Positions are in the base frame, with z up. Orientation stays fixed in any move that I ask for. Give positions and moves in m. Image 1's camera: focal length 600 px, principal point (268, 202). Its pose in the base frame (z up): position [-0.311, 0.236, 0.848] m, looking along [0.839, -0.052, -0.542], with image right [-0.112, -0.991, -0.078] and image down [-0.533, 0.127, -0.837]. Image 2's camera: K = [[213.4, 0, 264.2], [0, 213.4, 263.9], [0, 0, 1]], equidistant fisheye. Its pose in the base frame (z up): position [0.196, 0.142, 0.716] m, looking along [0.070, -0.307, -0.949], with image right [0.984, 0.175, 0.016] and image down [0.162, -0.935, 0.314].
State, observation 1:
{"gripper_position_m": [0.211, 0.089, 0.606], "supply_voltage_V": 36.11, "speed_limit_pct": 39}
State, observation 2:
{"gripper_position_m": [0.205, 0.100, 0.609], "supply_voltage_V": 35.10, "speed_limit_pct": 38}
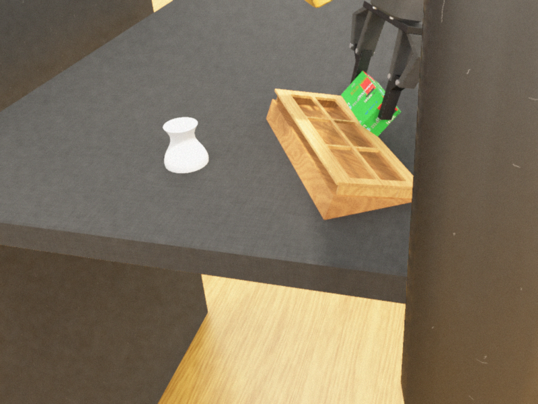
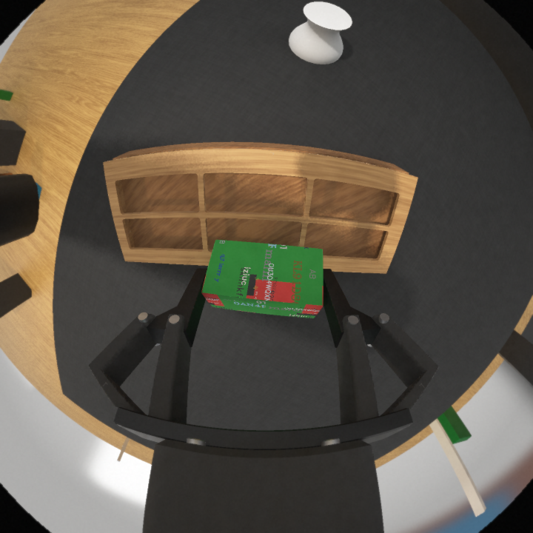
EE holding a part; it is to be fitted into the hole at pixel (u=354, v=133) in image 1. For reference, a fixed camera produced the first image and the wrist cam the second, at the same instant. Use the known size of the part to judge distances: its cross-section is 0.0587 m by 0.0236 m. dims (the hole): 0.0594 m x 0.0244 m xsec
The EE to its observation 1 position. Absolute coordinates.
[0.211, 0.089, 0.606]
